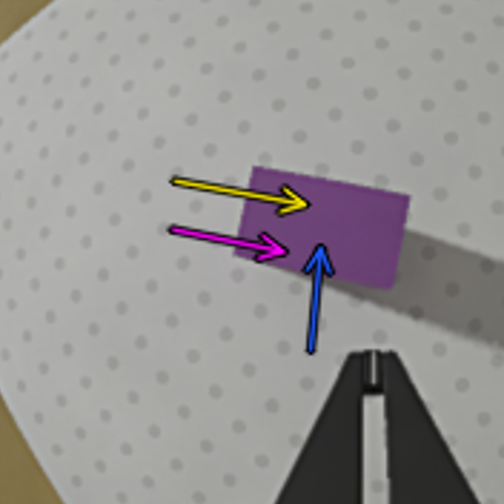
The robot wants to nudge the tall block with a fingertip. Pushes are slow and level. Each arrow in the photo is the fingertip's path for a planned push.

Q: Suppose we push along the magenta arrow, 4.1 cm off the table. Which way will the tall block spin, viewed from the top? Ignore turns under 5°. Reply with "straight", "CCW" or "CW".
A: CCW
